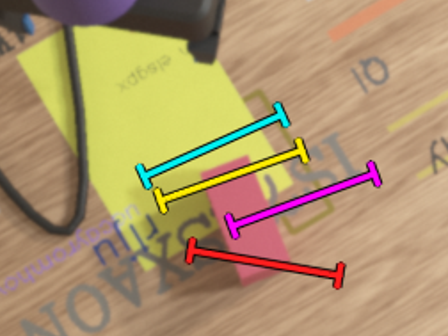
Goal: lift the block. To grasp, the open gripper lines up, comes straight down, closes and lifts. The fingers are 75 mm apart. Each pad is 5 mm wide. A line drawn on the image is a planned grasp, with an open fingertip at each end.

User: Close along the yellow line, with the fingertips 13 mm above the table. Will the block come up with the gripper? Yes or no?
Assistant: Yes
